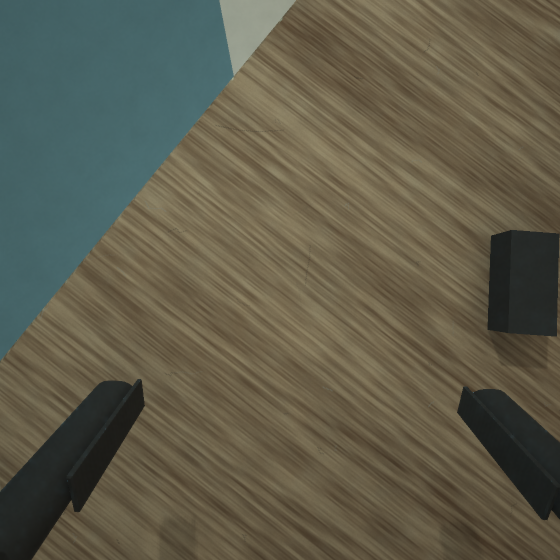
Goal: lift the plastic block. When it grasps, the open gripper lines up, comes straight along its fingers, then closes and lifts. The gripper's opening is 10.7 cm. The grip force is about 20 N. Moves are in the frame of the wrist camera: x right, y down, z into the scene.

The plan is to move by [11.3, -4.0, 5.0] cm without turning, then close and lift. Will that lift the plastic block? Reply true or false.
true

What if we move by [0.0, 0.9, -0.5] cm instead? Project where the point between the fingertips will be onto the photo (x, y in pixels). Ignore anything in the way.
[303, 428]

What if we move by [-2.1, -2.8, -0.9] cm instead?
[236, 316]
